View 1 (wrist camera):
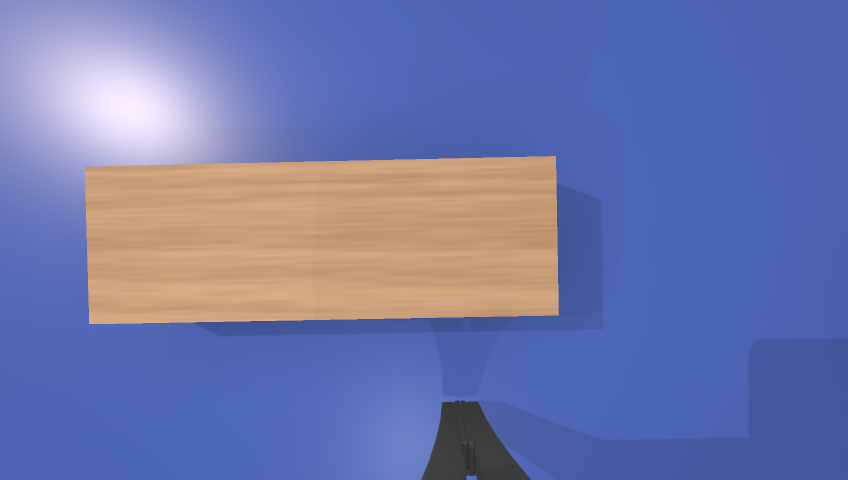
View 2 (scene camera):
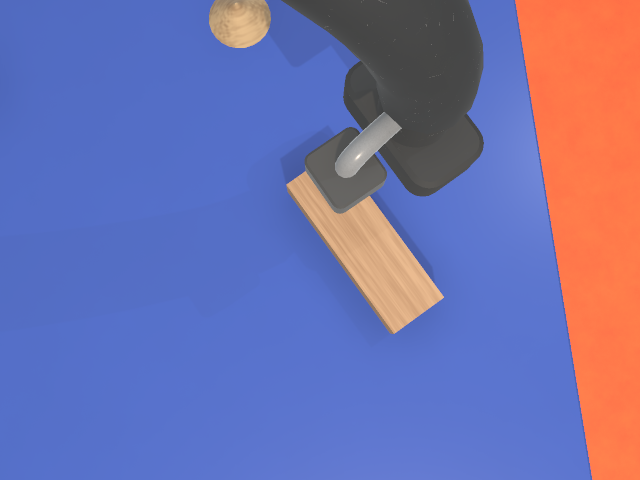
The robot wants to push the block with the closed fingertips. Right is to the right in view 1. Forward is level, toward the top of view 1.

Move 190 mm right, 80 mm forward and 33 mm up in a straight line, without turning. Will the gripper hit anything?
No.
